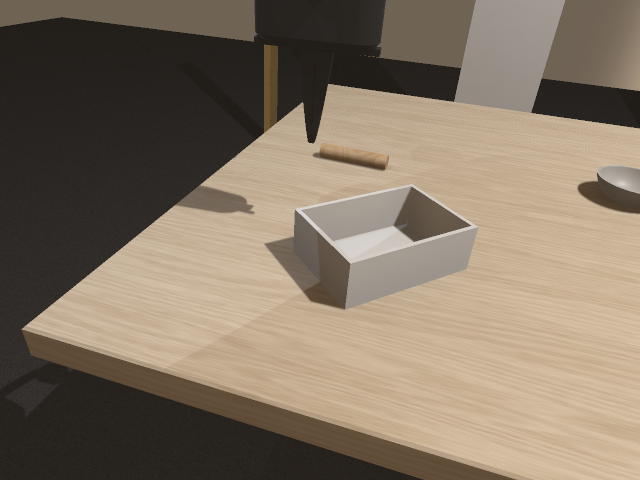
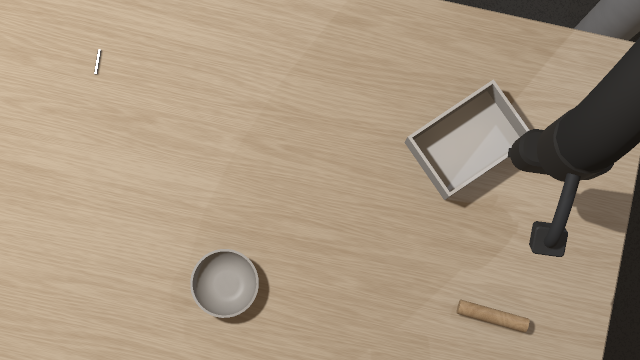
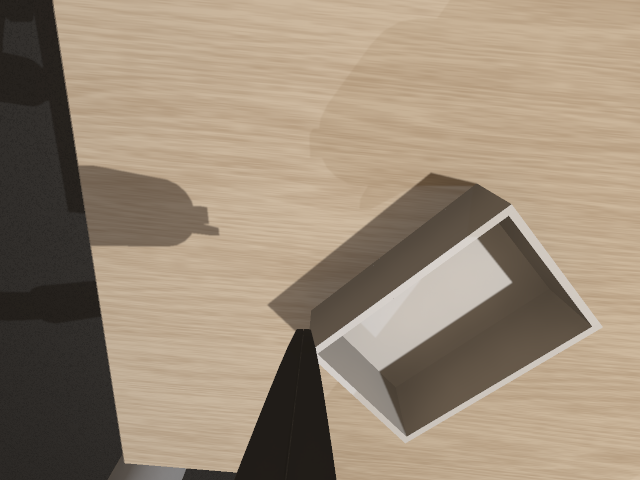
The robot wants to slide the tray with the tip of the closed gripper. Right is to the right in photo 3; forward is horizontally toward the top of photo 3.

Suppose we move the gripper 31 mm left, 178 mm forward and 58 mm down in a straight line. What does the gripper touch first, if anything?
Nothing
